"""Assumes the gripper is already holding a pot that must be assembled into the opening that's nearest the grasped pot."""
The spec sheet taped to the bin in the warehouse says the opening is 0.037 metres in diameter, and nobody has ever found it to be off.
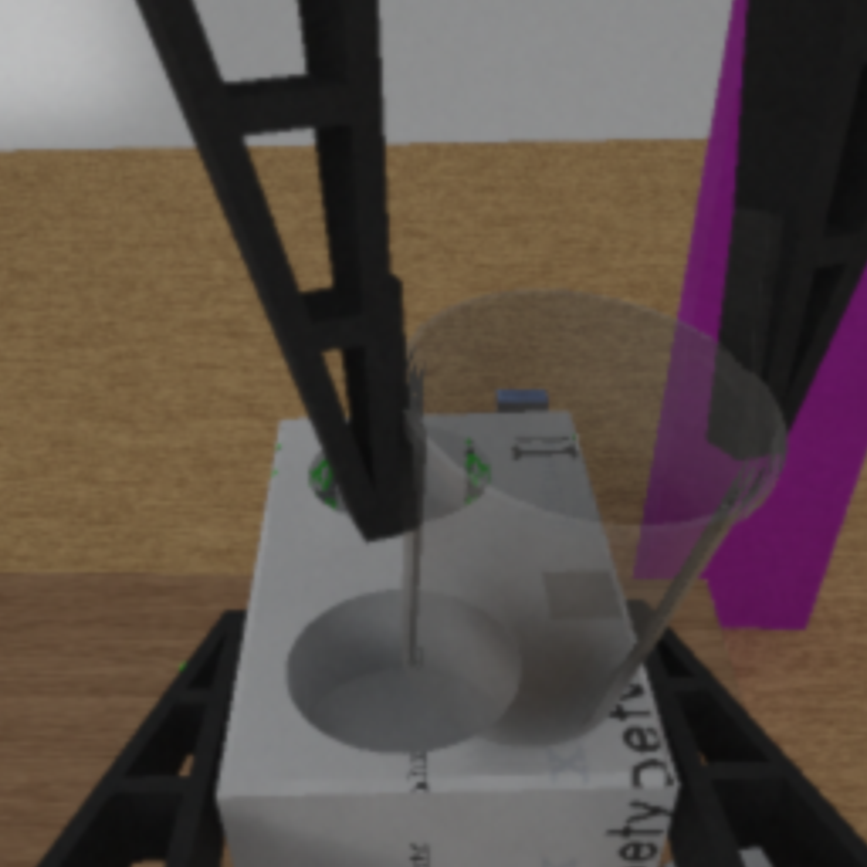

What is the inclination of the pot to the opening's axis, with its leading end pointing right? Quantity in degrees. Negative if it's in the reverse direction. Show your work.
Leading end at [512, 651]
30 mm back along its center line: [556, 507]
If it were straight, that would be at [524, 486]
The difference has a component of 31.2 px right
At about 7.7 px/mm, that's 31.2 / 7.7 = 4.1 mm
Its back end leans asin(4.1 / 30) = 8° that way, so its leading end points left
Answer: -8
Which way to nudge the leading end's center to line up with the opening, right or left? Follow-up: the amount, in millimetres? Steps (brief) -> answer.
Leading end at [512, 651], opening at [402, 663]
Gap along the axis ≈ 3.9 mm
Pushed straight in, it lands at [511, 669]
Its miss has a component of 108.7 px right
Scale that way ≈ 6.41 px/mm
Offset = 108.7 / 6.41 = 17.0 mm
Answer: Left, 17.0 mm
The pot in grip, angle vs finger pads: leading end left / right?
Left
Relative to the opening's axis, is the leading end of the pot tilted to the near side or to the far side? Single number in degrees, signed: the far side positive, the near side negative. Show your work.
Leading end at [512, 651]
30 mm back along its center line: [556, 507]
If it were straight, that would be at [524, 486]
The difference has a component of 17.0 px to the near side
At about 4.34 px/mm, that's 17.0 / 4.34 = 3.9 mm
Its back end leans asin(3.9 / 30) = 7° that way, so its leading end points to the far side
Answer: 7
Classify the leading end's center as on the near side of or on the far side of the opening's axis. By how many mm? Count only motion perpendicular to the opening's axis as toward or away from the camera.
Near side, 0.7 mm
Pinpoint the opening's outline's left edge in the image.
[286, 661]
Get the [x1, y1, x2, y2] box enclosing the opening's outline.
[285, 589, 520, 753]
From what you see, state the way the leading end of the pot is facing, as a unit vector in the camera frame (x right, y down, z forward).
[-0.10, 0.66, 0.75]
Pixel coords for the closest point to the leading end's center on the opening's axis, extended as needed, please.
[402, 646]
